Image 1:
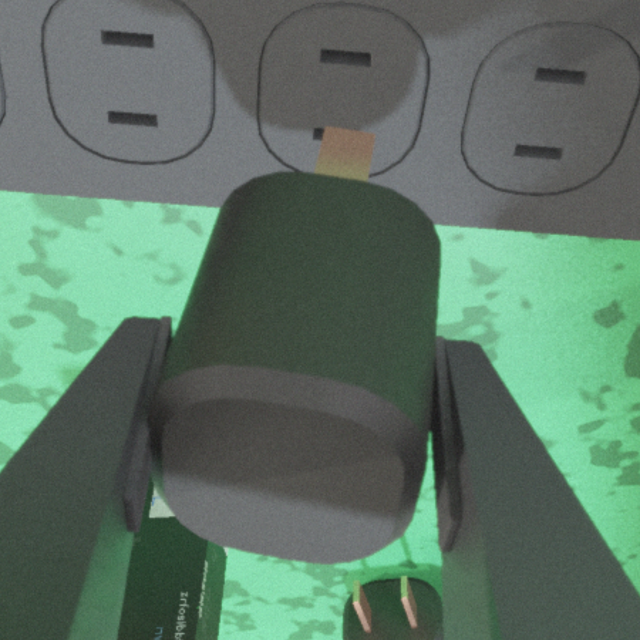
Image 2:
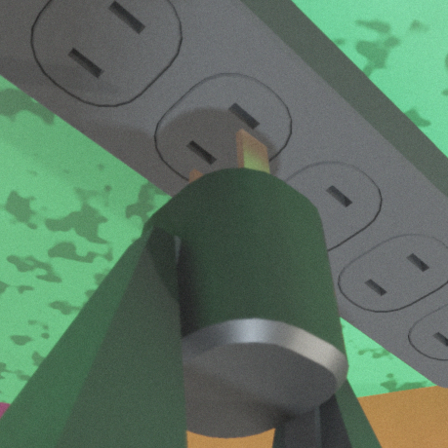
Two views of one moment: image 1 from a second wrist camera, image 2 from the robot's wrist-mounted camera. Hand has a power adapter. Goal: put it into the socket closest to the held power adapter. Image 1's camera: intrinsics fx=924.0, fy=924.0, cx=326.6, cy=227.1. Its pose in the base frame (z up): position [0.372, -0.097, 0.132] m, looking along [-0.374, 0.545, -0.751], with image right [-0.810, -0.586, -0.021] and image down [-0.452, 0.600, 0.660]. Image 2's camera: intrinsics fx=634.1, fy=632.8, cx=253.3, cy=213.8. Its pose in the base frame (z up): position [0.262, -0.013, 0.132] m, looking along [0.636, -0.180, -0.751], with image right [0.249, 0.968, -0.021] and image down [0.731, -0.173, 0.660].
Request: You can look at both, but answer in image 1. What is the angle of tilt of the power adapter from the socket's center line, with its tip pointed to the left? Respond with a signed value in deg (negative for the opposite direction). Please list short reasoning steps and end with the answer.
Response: Tip at (345, 172)
30 mm back along its center line: (309, 344)
If it were straight, that would be at (343, 348)
The difference has a component of 33.8 px to the left
At about 9.49 px/mm, that's 33.8 / 9.49 = 3.6 mm
Its back end leans asin(3.6 / 30) = 7° that way, so its tip points to the right
So: -7

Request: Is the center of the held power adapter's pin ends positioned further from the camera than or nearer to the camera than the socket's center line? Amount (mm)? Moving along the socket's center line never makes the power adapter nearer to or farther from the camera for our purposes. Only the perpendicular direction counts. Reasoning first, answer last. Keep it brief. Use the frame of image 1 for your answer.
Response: Image 1: tip at (345, 172), socket at (341, 98)
Image 2: tip at (227, 158), socket at (222, 135)
Let g be the gap along the axis, d the offset away from image 1's camera, and s the offset to the right in image 1
s ≈ 0.6 mm
In image 1 it looks 9.6 mm out along the axis: 0.55 g + 0.84 d = 9.6
In image 2 it looks 4.2 mm out along the axis: 0.57 g - 0.69 d - 0.45 s = 4.2
Solving: g = 12.1 mm, d = 3.5 mm
So: 3.5 mm further

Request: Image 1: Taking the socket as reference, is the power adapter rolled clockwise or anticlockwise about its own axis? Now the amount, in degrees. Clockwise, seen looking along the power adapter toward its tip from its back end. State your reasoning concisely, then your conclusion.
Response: Across its tip, its midline runs from (321, 169) to (369, 176)
Matched to the socket, that would run from (321, 169) to (369, 176)
So it's rolled about 0°
So: 0 degrees

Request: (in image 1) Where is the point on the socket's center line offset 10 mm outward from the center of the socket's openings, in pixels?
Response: (340, 141)

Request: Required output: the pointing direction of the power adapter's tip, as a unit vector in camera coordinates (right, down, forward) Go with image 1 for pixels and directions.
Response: [0.14, -0.65, 0.75]

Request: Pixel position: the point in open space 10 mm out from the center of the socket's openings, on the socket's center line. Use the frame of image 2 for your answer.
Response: (219, 164)

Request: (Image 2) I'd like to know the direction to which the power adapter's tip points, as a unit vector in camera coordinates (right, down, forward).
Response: [-0.06, -0.72, 0.69]

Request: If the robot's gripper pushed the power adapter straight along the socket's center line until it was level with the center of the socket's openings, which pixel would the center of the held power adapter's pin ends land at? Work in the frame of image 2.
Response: (230, 122)

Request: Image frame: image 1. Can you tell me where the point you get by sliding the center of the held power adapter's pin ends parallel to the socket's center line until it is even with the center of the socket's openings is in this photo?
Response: (346, 119)
